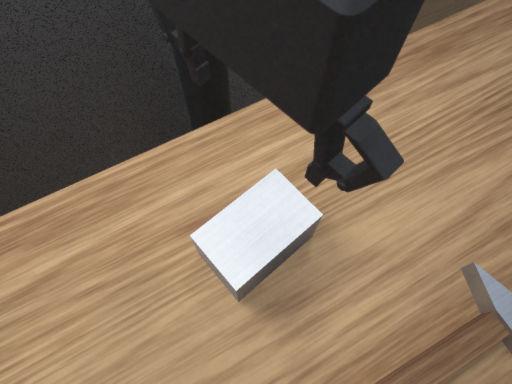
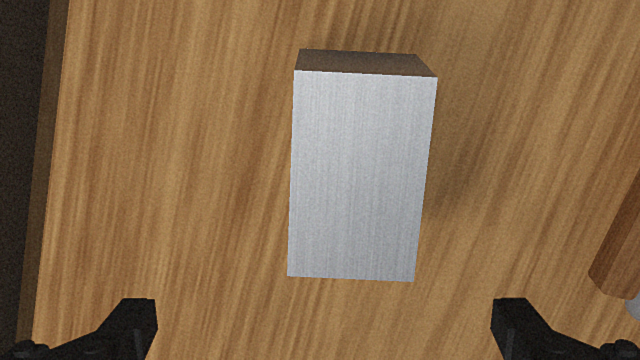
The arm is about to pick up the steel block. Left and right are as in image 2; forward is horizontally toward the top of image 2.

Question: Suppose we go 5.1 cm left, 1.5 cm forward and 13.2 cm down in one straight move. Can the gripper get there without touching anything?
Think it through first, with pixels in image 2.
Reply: Path of the gripper's tip: (323, 313) to (212, 123)
Height above the table: 18.6 cm to 5.4 cm
After 13.3 cm, a finger hits the steel block at (317, 120).
Answer: No
